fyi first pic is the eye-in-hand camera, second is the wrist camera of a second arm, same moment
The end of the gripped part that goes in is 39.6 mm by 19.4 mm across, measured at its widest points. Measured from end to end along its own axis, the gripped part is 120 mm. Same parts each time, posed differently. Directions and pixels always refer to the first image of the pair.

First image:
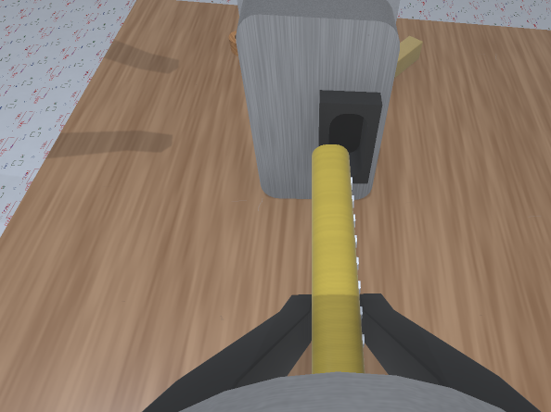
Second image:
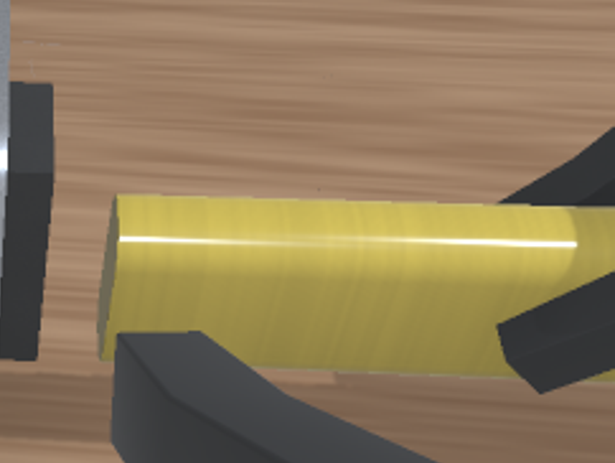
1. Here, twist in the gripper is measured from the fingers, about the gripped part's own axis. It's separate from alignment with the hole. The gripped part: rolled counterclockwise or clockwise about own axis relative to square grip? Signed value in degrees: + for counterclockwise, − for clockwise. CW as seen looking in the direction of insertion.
0
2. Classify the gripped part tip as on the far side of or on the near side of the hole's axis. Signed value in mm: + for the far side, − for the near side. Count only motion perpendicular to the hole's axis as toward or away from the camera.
6.1
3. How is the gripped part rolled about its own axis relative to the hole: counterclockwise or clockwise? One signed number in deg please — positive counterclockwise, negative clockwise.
4
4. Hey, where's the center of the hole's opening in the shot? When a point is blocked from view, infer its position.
(346, 148)

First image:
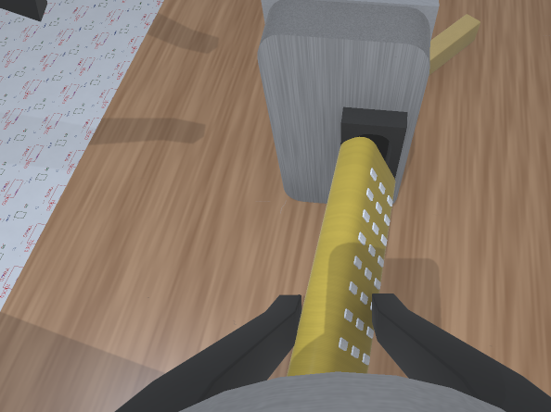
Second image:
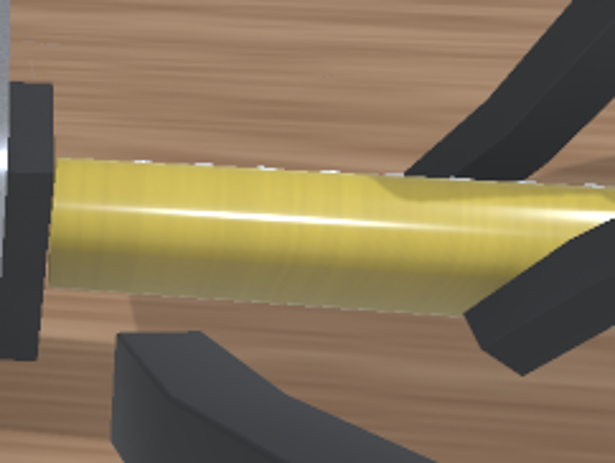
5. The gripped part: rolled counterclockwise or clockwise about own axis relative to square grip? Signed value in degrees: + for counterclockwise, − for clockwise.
30
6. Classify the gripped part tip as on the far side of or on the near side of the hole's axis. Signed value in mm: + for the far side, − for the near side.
-0.1
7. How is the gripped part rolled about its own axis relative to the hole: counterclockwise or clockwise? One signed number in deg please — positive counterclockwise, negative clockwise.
31
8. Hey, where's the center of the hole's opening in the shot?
(368, 165)
